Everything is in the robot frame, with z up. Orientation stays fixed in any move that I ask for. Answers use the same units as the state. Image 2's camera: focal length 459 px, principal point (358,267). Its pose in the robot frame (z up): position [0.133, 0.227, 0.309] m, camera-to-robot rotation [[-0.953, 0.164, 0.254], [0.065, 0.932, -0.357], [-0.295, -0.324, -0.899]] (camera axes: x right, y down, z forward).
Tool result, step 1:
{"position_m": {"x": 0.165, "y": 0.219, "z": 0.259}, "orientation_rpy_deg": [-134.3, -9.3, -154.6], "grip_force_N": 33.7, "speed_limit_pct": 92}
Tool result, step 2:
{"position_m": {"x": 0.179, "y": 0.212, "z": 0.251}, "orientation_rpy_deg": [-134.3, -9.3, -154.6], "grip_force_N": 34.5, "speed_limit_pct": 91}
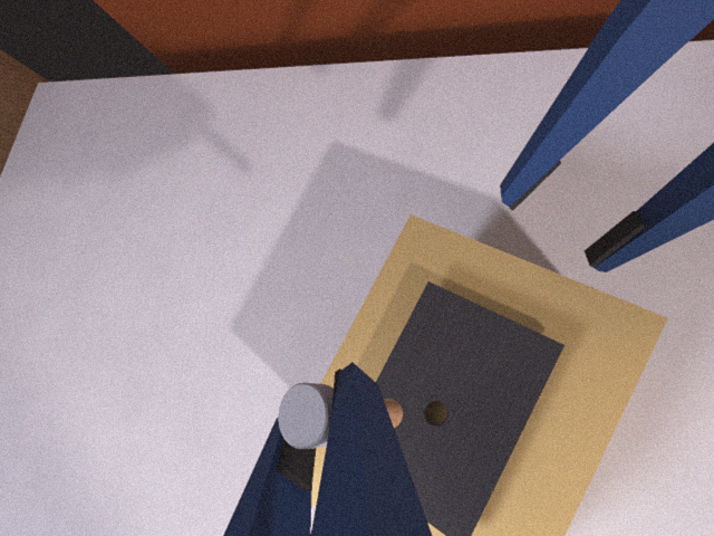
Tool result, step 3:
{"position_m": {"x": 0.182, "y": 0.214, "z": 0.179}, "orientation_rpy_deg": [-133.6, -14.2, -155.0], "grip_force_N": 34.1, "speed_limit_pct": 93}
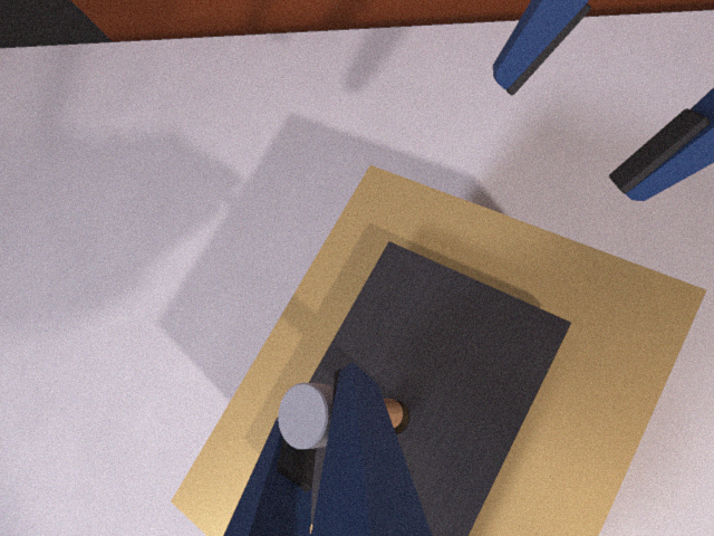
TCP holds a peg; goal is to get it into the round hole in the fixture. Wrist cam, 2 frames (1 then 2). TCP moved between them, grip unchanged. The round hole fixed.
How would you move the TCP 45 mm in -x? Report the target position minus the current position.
{"x": -0.045, "y": 0.000, "z": 0.000}

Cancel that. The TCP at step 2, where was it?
{"x": 0.179, "y": 0.212, "z": 0.251}
